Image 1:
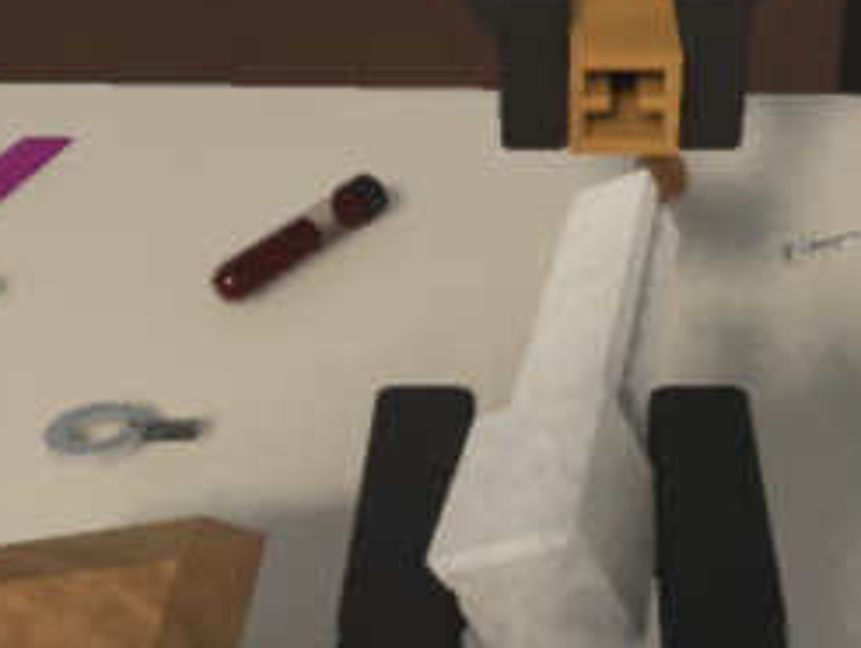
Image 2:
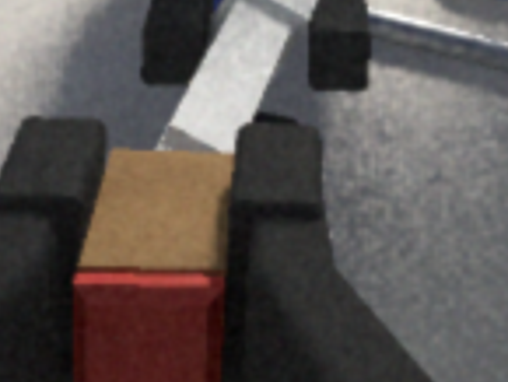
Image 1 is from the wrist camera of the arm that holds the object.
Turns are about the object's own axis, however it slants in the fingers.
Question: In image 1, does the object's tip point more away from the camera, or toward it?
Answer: away

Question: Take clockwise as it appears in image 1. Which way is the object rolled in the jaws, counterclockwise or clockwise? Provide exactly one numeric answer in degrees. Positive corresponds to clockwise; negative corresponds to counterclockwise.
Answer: -26

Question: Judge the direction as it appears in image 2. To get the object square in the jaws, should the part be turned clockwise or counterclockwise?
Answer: counterclockwise
